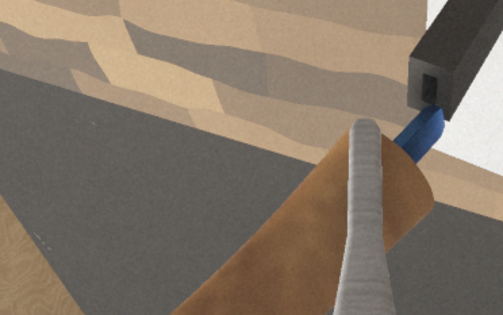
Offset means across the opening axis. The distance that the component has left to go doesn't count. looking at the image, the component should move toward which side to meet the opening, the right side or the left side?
the left side
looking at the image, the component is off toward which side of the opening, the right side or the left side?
the right side
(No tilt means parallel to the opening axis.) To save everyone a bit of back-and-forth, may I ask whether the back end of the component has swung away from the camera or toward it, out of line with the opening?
Away
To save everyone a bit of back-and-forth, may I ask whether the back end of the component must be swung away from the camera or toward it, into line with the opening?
Toward
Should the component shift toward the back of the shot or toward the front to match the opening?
Toward the front
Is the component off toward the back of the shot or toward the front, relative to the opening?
Toward the back
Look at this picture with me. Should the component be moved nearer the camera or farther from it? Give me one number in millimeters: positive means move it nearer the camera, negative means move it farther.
+1 mm
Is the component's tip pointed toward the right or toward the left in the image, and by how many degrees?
Toward the right, 10°
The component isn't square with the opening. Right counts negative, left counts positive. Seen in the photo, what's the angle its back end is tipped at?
10°
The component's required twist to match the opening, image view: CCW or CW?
CW
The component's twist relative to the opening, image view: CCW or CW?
CCW
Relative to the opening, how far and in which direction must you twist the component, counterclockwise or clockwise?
Twist it 10° clockwise.
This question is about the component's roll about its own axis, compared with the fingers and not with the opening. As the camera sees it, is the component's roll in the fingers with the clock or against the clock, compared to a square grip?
against the clock
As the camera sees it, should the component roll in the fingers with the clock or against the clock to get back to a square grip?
with the clock
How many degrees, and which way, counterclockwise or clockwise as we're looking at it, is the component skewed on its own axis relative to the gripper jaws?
9 degrees counterclockwise
